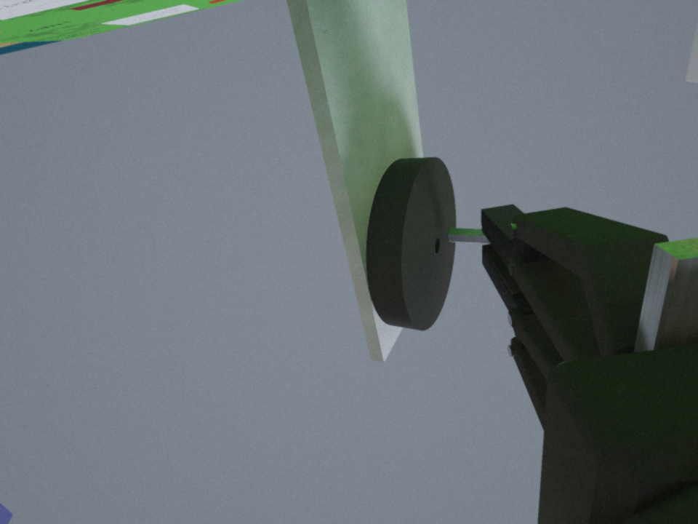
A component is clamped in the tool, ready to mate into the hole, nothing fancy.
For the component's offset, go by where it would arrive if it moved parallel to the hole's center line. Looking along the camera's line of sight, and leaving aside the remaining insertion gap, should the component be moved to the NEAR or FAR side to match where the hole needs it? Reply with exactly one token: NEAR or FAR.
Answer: NEAR

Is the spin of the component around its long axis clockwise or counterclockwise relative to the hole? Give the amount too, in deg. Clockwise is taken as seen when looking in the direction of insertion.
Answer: Can't tell exactly from this view: somewhere between 15° clockwise and 15° counterclockwise. A closer look or another angle would help.
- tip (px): (448, 234)
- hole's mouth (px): (437, 245)
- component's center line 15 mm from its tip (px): (480, 236)
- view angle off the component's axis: 75°
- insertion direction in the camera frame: [-0.87, -0.08, 0.48]
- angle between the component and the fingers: 63°
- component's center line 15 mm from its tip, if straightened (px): (480, 236)
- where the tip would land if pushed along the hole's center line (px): (442, 234)
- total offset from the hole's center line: 0.89 cm
